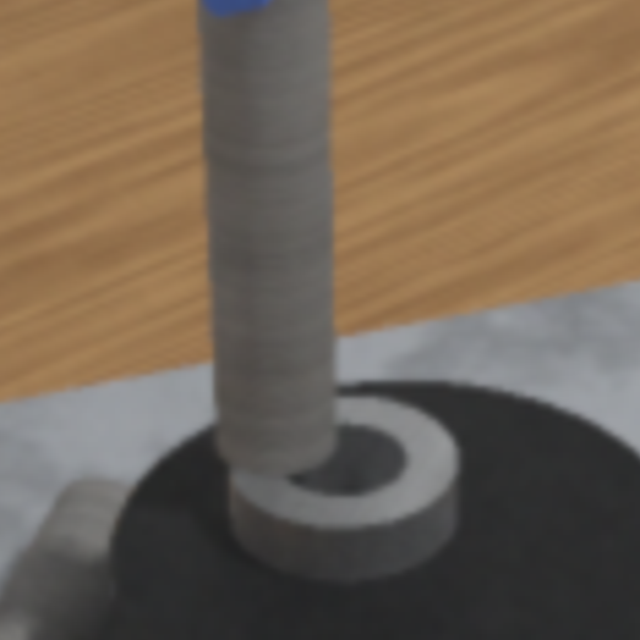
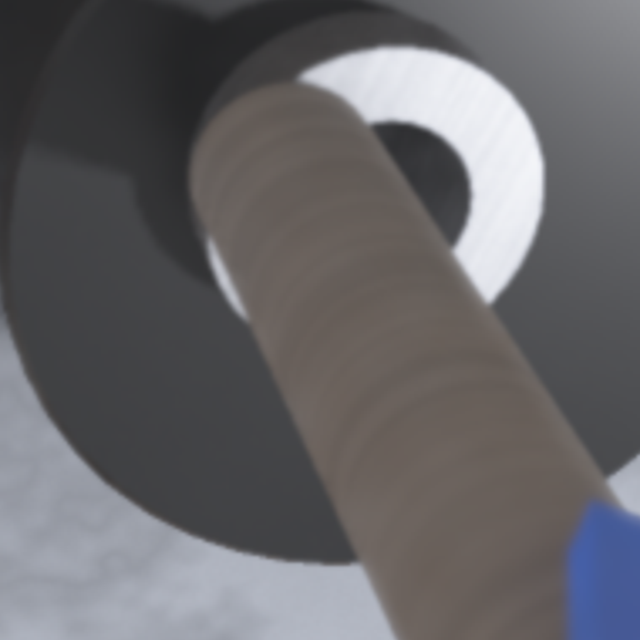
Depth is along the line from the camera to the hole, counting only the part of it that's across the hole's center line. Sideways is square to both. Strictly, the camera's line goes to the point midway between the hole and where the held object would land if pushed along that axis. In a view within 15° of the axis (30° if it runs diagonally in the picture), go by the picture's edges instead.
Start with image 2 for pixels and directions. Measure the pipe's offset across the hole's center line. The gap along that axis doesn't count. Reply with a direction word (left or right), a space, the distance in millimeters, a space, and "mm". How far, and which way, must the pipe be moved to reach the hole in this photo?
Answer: right 5 mm
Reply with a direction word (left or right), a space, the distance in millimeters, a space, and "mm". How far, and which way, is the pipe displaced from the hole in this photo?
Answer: left 5 mm
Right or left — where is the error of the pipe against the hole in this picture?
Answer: Left
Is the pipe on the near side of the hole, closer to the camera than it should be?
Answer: Yes
